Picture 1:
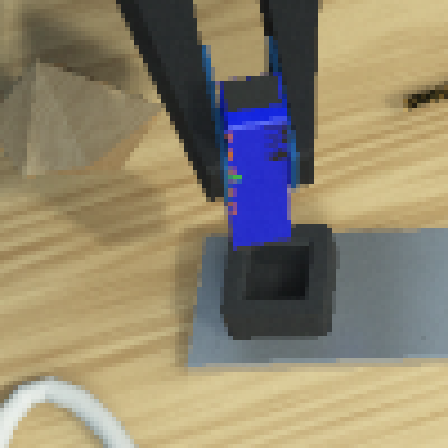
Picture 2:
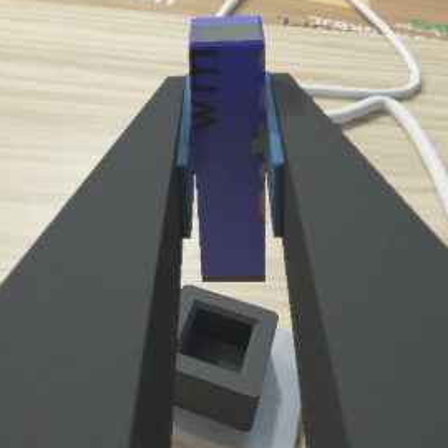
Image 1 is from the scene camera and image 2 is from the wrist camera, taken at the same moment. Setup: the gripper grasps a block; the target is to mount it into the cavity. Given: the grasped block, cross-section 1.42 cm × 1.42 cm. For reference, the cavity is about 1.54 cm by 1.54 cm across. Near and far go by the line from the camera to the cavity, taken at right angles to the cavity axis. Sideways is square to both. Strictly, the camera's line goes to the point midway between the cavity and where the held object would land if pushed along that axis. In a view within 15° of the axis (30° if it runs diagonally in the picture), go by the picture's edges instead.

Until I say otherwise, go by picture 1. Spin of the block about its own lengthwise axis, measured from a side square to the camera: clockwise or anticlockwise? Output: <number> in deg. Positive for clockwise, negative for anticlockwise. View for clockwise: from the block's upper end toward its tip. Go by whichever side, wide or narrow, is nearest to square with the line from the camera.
-7
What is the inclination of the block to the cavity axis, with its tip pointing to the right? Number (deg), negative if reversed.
-9
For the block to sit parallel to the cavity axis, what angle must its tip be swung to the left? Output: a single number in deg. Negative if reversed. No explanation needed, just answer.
-9
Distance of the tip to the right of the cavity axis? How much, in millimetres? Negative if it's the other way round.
0
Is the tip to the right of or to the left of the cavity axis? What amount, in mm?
0 mm
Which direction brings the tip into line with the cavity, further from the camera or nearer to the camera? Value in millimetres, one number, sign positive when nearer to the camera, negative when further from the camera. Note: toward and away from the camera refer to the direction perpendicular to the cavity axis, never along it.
0
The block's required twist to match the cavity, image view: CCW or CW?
CW
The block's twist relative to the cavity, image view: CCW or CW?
CCW
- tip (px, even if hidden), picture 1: (257, 224)
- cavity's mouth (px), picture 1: (275, 269)
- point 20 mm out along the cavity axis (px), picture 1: (261, 232)
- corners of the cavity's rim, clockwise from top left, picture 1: (249, 245), (308, 243), (302, 294), (243, 296)
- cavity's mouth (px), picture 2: (218, 335)
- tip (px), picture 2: (233, 262)
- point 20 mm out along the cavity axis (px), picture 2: (229, 277)
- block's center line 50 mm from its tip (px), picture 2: (227, 66)
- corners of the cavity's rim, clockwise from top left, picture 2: (197, 303), (254, 322), (240, 370), (179, 349)
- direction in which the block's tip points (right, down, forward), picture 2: [0.06, 0.90, 0.44]
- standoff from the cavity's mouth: 25 mm
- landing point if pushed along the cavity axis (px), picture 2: (219, 334)
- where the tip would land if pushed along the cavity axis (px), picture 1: (275, 271)
